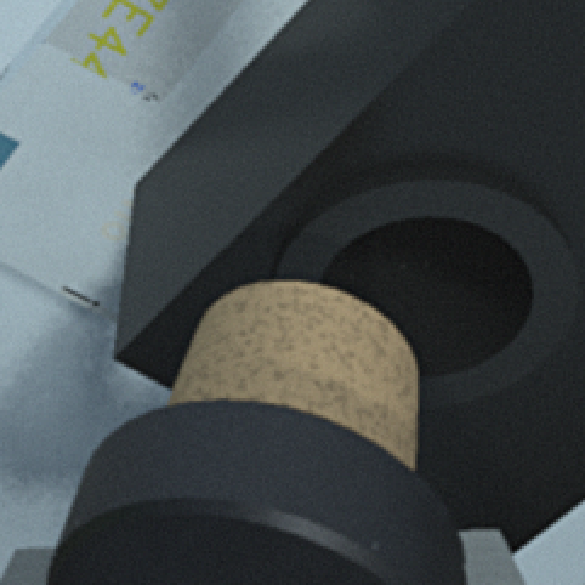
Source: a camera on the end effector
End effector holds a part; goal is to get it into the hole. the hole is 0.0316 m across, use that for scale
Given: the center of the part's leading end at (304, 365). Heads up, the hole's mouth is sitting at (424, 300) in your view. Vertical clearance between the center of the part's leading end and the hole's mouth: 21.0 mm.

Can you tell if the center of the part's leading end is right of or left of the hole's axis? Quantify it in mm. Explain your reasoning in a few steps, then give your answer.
Leading end at (304, 365), hole at (424, 300)
Gap along the axis ≈ 21.0 mm
Pushed straight in, it lands at (299, 246)
Its miss has a component of 118.6 px left
Scale that way ≈ 6.99 px/mm
Offset = 118.6 / 6.99 = 17.0 mm
Answer: 17.0 mm left
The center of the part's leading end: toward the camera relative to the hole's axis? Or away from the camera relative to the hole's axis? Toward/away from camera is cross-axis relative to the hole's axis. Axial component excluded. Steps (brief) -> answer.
Leading end at (304, 365), hole at (424, 300)
Gap along the axis ≈ 21.0 mm
Pushed straight in, it lands at (299, 246)
Its miss has a component of 63.9 px toward the camera
Scale that way ≈ 5.23 px/mm
Offset = 63.9 / 5.23 = 12.2 mm
Answer: Toward
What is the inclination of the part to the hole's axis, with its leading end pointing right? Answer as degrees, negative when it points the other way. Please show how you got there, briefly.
Leading end at (304, 365)
20 mm back along its center line: (274, 506)
If it were straight, that would be at (310, 508)
The difference has a component of 35.8 px left
At about 8.84 px/mm, that's 35.8 / 8.84 = 4.0 mm
Its back end leans asin(4.0 / 20) = 12° that way, so its leading end points right
Answer: +12
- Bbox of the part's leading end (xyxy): [195, 281, 417, 444]
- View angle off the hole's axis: 46°
